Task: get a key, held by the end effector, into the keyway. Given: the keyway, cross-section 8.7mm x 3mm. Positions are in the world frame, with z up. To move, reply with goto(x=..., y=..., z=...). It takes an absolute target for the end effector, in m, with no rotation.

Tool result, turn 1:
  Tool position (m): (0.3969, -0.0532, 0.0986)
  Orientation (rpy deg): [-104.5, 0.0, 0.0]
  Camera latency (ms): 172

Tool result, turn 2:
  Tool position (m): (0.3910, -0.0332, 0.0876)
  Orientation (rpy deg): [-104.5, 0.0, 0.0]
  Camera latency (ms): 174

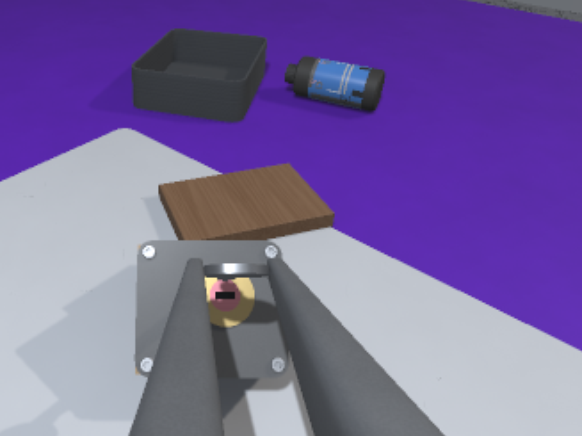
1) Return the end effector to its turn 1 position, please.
goto(x=0.3969, y=-0.0532, z=0.0986)
